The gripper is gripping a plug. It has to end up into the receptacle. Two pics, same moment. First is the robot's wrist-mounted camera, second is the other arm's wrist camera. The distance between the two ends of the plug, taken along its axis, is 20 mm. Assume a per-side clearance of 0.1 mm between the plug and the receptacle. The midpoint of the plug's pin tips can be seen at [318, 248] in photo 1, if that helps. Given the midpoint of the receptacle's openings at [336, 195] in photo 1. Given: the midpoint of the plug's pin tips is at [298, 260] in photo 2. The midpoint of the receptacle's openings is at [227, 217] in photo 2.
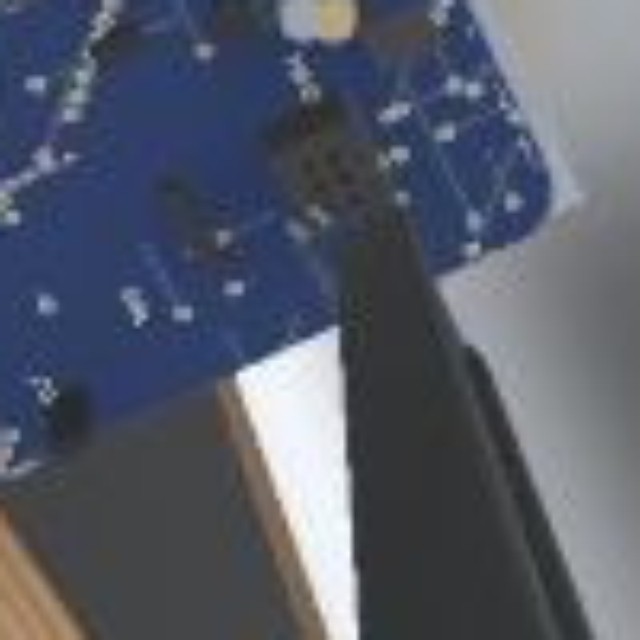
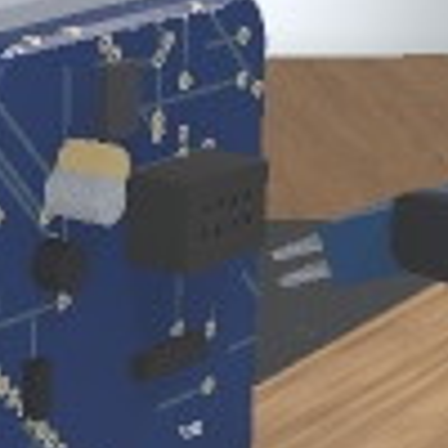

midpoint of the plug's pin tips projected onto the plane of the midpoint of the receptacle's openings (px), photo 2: [227, 244]
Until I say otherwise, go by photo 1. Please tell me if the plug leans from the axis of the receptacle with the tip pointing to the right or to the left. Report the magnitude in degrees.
22.7 degrees left
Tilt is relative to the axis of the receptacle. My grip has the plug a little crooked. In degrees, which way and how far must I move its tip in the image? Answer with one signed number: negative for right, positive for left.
-22.7°
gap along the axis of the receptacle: 8 mm
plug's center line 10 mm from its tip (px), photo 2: [386, 237]
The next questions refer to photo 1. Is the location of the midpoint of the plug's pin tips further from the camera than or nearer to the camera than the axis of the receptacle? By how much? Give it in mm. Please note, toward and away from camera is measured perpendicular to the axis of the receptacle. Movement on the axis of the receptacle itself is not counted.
1 mm further
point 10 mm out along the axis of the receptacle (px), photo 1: [346, 245]
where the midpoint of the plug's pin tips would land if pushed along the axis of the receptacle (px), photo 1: [311, 208]
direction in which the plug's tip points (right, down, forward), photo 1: [-0.45, -0.15, 0.88]
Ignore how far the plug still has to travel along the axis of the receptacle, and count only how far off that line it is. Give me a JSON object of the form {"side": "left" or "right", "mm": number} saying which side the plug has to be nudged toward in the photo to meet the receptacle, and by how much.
{"side": "right", "mm": 3}
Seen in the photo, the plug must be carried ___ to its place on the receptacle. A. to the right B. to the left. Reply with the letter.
A
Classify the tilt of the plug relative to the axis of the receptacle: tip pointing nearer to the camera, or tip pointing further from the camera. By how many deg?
2.9 degrees further
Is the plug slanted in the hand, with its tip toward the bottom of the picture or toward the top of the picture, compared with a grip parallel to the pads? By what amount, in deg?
Hard to tell from this view: probably between 25.0 degrees up and 39.0 degrees down. I'd look again from closer, or from another side.
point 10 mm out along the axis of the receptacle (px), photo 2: [315, 235]
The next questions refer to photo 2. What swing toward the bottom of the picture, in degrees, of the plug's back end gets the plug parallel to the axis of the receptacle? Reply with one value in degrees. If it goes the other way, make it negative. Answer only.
22.5
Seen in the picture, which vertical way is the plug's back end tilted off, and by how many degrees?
Up, 22.5°
